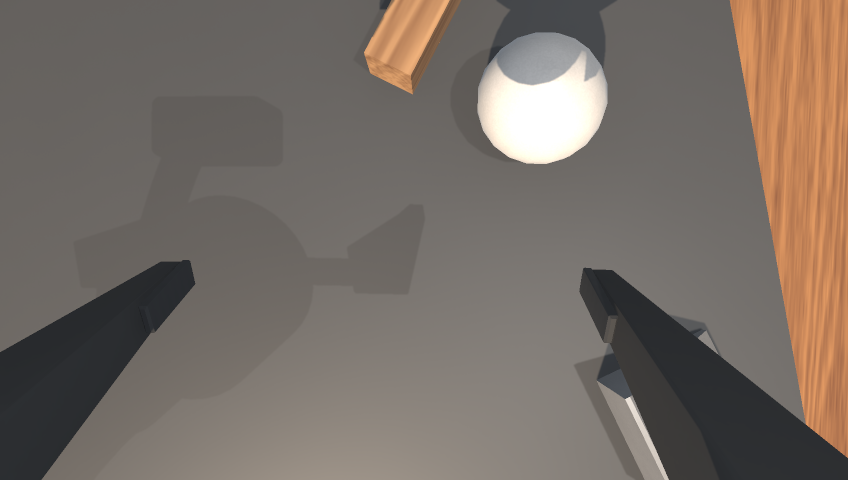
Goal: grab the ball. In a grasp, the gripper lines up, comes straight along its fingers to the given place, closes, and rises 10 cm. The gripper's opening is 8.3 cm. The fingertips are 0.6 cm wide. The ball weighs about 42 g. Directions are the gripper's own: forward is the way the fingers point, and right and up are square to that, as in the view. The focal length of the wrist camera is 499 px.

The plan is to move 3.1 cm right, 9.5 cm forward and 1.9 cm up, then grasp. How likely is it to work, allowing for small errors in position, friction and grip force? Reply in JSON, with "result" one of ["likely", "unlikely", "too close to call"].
{"result": "unlikely"}

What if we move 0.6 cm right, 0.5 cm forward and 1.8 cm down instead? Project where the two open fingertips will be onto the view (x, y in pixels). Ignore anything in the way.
(241, 328) and (588, 335)

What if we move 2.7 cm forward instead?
(237, 221) and (554, 226)
